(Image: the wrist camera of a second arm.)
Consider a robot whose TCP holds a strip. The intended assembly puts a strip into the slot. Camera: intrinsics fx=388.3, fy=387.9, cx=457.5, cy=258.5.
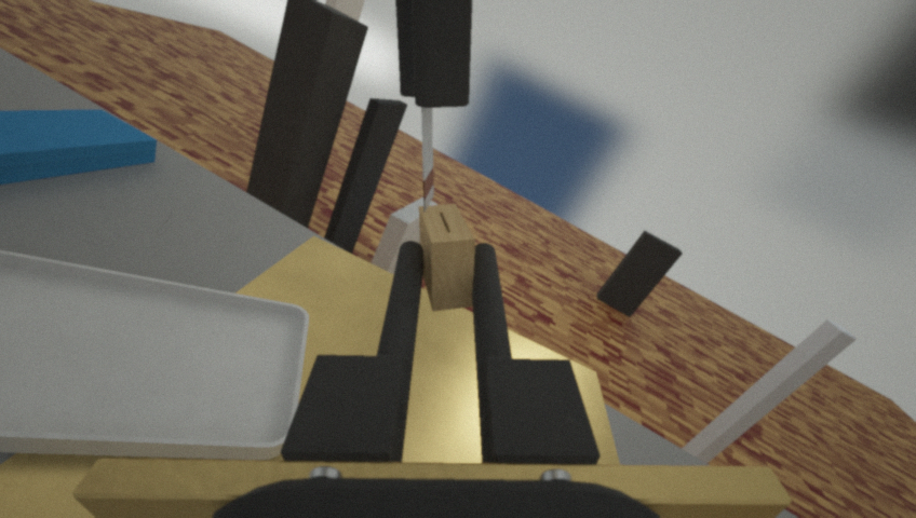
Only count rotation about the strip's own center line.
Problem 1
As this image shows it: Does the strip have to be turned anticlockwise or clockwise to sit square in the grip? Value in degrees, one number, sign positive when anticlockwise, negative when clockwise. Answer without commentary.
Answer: 26
